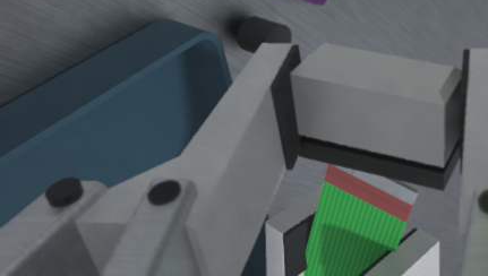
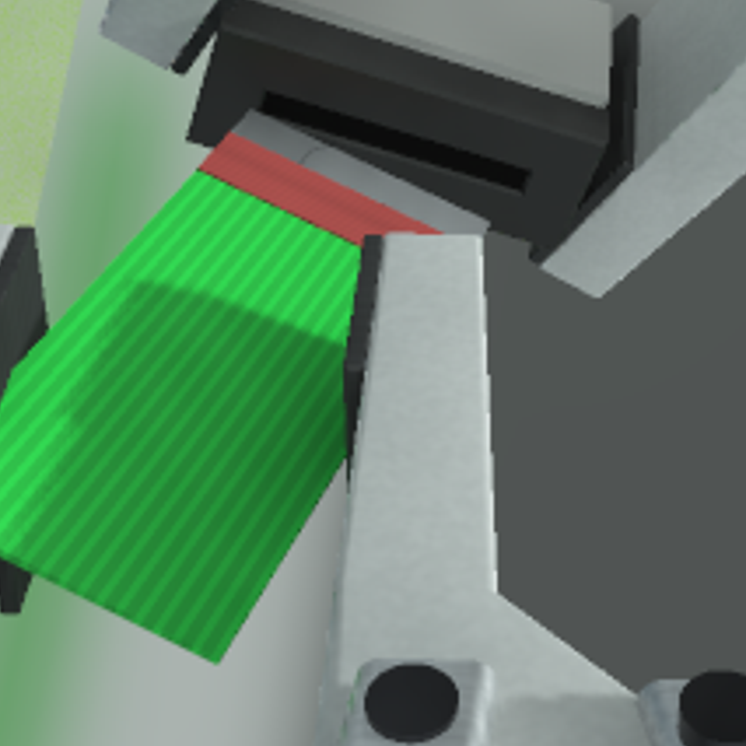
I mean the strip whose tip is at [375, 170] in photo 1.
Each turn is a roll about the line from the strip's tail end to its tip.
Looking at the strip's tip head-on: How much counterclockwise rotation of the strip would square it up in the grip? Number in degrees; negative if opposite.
-17
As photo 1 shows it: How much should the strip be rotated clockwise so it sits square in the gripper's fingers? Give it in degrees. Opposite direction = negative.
17
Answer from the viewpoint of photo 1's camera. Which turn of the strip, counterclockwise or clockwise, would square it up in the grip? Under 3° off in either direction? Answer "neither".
clockwise
